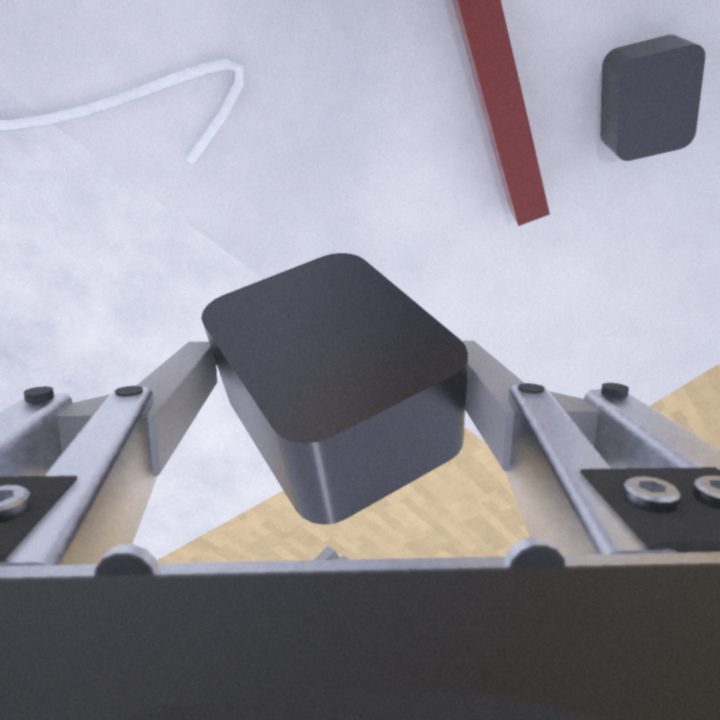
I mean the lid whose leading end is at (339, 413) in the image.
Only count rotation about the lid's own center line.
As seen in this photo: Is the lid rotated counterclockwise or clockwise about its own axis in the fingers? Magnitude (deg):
counterclockwise, 28.8°

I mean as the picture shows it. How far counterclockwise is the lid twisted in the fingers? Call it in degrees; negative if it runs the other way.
28.8

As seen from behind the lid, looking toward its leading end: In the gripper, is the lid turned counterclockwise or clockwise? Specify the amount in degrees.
counterclockwise, 28.8°

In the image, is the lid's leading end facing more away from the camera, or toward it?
away
